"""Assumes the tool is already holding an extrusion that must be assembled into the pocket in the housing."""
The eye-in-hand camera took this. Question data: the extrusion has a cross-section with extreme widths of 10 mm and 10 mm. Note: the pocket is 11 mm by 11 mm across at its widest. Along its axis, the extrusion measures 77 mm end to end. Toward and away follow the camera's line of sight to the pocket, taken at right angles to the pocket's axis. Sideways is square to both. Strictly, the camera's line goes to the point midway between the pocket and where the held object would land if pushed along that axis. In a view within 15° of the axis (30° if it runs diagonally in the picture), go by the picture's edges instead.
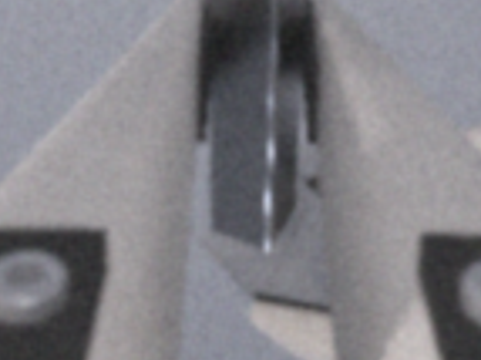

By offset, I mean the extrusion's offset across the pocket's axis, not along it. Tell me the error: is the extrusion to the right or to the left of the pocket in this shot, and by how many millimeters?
To the left, 4.3 millimeters
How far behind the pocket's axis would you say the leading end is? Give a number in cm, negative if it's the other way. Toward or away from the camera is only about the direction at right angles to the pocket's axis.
-0.23
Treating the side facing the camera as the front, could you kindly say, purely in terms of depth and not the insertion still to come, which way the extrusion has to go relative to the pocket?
Toward the back
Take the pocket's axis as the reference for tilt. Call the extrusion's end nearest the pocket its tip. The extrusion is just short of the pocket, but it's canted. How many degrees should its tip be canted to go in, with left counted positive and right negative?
-26°
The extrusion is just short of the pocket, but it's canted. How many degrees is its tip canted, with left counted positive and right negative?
+26°
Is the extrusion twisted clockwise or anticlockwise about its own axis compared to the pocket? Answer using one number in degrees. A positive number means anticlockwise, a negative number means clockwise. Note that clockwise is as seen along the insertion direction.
3
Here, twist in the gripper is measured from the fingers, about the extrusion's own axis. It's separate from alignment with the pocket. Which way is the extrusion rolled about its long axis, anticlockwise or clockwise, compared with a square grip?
clockwise
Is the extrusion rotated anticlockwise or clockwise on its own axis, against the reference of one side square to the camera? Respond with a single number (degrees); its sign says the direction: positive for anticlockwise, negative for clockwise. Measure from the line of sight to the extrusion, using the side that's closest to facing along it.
-25
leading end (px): (253, 217)
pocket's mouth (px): (276, 200)
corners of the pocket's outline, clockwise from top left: (262, 165), (319, 176), (291, 238), (233, 225)
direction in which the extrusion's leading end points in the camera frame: [-0.01, 0.77, 0.64]
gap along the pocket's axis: 0.33 cm
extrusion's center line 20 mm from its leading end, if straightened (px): (192, 147)
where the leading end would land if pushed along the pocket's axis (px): (262, 228)
